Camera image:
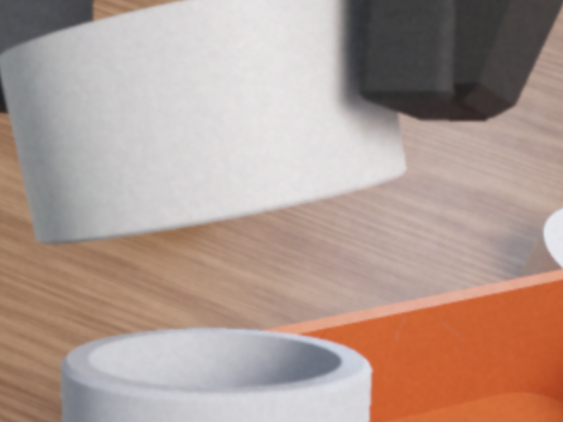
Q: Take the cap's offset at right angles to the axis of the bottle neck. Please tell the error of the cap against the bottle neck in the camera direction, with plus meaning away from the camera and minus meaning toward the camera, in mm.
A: +3.7 mm
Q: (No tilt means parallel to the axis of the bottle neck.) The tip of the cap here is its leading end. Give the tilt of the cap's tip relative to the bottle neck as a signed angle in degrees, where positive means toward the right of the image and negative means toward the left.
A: +11.0°
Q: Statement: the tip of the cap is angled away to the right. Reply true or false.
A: true
